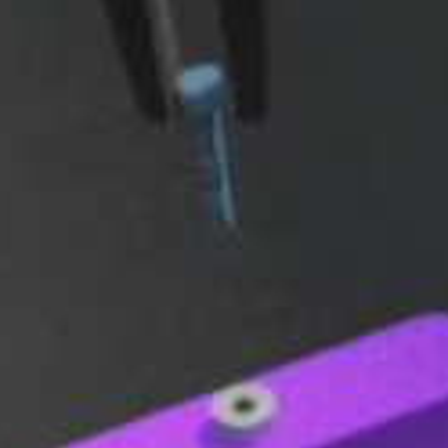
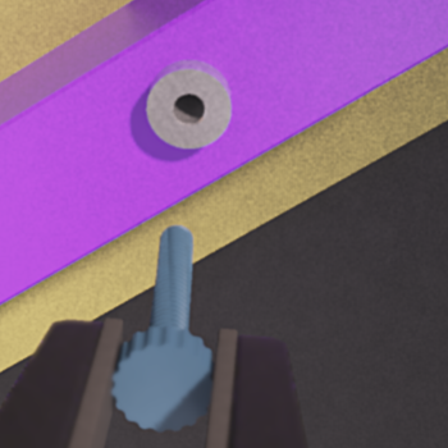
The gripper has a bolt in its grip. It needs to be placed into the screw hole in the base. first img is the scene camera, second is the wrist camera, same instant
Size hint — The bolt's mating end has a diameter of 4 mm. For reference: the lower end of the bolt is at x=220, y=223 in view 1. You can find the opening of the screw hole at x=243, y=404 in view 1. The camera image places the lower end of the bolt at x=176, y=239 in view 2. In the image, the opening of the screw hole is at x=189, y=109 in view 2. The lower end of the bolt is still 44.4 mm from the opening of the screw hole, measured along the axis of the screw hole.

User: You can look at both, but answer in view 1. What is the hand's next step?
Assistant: It's lined up and straight, so guide it straight in.
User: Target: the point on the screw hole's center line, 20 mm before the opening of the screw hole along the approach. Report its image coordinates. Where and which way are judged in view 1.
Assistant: x=233, y=326
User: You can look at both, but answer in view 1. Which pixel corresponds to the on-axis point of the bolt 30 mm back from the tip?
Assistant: x=204, y=88
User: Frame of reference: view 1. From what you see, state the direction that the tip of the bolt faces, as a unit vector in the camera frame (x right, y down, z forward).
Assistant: [0.09, 0.72, 0.69]
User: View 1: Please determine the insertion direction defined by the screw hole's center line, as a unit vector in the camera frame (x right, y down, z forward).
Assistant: [0.09, 0.72, 0.69]
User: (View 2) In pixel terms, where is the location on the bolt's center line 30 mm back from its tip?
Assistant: x=164, y=378
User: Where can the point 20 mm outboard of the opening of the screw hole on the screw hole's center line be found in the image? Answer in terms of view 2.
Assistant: x=184, y=160
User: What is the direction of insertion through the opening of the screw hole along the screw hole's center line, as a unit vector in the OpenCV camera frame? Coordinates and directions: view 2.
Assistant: [-0.02, -0.39, 0.92]
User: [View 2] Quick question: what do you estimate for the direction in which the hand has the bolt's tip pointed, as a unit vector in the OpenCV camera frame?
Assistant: [-0.02, -0.39, 0.92]
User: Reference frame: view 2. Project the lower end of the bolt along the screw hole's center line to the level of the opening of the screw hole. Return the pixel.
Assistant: x=188, y=108
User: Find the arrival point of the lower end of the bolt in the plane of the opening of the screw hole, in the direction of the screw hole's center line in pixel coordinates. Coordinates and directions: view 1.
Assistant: x=243, y=404
